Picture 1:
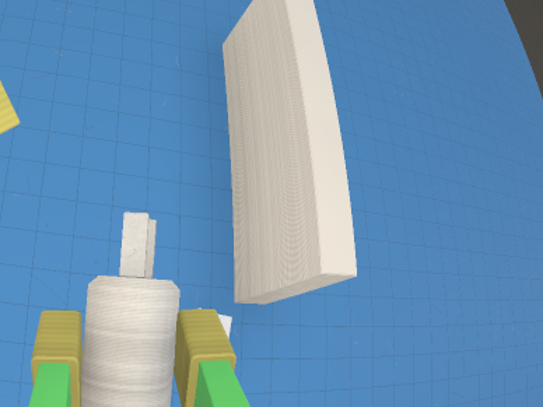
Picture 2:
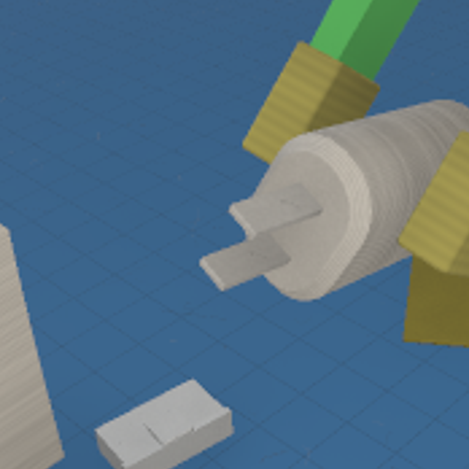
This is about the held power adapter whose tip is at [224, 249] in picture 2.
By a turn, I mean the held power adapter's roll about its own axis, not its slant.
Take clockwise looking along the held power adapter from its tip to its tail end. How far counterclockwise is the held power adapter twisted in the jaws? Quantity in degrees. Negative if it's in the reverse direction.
-15.2

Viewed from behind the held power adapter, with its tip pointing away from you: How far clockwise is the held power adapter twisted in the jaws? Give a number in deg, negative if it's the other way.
-15.2

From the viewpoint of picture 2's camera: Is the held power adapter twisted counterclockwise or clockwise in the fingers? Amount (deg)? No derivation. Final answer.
15.2° clockwise
